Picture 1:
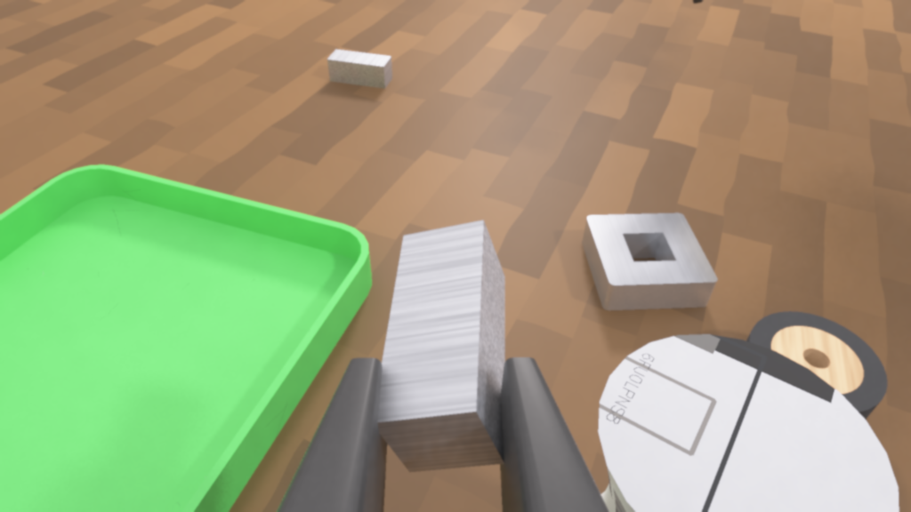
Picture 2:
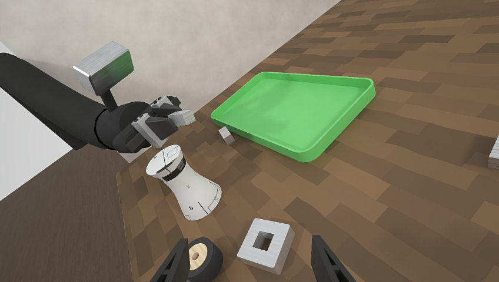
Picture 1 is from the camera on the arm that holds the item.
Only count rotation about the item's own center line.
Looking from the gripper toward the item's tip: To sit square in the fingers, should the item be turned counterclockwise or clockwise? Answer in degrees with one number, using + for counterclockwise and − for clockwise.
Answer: -18

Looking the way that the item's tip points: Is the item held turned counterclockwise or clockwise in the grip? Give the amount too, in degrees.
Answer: Counterclockwise, 18°
